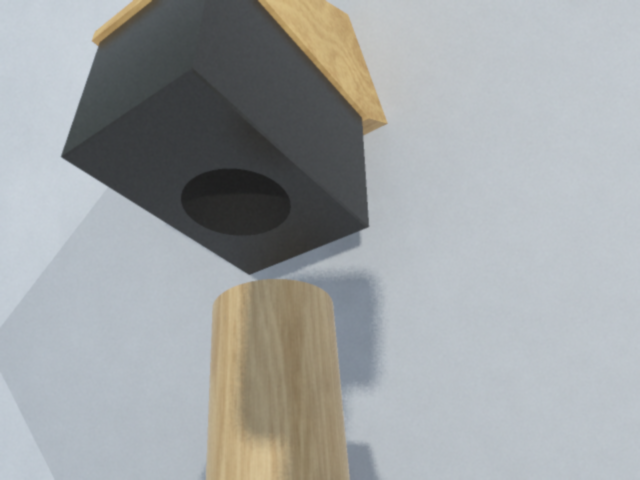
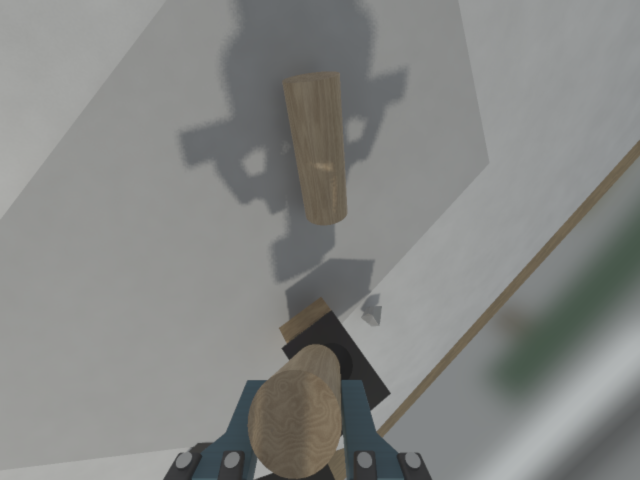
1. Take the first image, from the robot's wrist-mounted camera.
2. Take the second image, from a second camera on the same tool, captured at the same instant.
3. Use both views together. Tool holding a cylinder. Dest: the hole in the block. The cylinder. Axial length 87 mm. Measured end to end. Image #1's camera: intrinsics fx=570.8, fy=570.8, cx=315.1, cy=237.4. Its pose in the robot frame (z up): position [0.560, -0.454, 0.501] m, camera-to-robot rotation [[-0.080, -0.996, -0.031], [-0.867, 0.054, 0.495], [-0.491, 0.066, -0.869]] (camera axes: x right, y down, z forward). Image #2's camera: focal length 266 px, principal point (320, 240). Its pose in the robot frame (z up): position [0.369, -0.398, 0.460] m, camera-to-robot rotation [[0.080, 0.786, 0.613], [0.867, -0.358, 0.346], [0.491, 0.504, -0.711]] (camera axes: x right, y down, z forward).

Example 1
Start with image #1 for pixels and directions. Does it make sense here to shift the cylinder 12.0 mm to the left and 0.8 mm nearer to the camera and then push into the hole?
No. Swing the cylinder's back end 4° to the left, pivoting on its leading end. Then make that move, and guide it straight in.
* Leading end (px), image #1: (273, 309)
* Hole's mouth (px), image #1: (236, 204)
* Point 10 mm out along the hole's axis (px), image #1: (233, 233)
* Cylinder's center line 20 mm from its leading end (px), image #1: (275, 384)
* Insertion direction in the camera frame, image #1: [0.00, -0.82, 0.57]
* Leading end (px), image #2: (315, 370)
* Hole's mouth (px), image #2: (332, 365)
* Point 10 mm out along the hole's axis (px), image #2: (332, 367)
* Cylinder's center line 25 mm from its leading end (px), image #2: (312, 378)
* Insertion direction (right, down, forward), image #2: [0.00, 0.27, 0.96]
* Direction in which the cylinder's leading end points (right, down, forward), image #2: [0.07, 0.28, 0.96]
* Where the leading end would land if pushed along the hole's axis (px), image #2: (316, 361)
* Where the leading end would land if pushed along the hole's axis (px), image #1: (277, 209)

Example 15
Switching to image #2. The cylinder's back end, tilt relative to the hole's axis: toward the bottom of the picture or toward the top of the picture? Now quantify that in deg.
0°

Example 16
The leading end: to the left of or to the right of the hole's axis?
Left

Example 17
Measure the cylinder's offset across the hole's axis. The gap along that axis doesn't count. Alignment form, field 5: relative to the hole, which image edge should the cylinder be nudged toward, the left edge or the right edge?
Right edge
